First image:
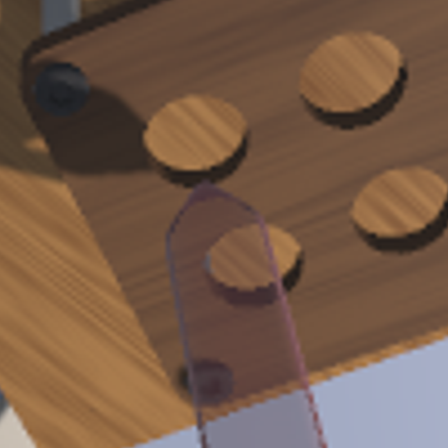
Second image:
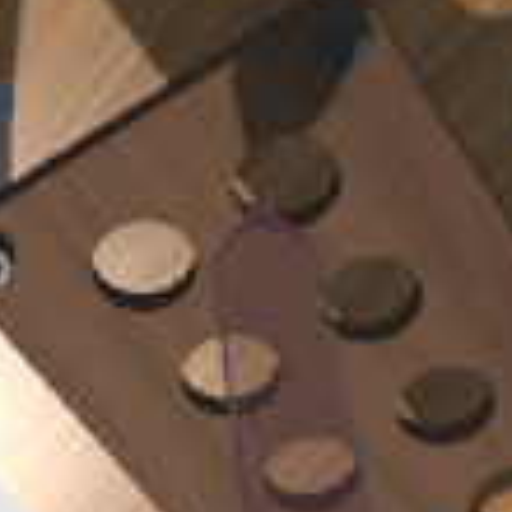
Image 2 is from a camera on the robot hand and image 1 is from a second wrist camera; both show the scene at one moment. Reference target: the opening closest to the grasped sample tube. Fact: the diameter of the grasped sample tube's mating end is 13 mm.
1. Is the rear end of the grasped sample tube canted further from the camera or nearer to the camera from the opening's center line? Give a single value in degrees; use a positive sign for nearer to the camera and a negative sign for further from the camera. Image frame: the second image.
-3
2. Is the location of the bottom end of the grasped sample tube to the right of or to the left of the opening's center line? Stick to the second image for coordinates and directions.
left
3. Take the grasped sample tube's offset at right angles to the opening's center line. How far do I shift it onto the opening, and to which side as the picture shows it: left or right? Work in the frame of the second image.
5 mm to the right
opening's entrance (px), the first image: (196, 142)
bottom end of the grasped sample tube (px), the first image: (205, 192)
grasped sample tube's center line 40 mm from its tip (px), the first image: (248, 382)
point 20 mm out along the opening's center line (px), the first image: (208, 224)
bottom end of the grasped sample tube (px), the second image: (256, 216)
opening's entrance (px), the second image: (287, 183)
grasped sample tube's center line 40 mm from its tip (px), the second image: (291, 423)
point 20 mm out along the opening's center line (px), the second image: (305, 267)
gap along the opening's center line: 5 mm
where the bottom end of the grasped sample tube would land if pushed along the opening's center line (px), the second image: (252, 196)
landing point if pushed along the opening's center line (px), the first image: (202, 172)
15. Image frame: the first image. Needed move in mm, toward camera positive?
5 mm
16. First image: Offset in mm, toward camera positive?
-5 mm
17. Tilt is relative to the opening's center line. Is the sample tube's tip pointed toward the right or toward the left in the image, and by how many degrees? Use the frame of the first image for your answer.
Toward the left, 3°
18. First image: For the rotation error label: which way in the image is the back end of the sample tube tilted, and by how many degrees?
Right, 3°
